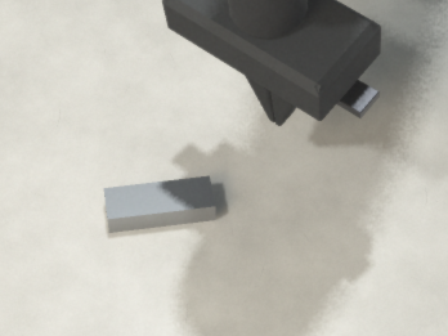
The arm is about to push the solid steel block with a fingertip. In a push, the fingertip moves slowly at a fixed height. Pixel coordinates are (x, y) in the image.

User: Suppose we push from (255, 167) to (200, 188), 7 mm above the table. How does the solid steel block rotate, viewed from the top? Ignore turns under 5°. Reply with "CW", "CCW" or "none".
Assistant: none
